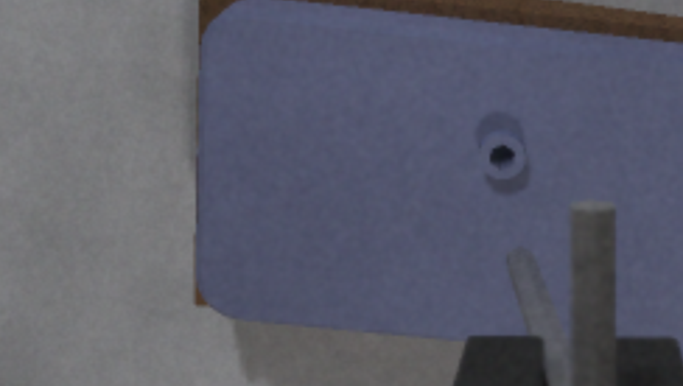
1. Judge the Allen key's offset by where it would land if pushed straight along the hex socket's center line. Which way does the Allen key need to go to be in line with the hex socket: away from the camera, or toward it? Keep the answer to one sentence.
It needs to go toward the camera.
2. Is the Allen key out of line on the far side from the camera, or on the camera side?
On the far side from the camera, 3.9 mm.
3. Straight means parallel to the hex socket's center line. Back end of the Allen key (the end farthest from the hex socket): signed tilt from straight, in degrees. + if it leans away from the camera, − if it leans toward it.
-7.9°
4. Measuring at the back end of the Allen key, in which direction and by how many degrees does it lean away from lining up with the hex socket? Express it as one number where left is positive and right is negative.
-5.7°
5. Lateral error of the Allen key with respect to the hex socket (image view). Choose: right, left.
Right
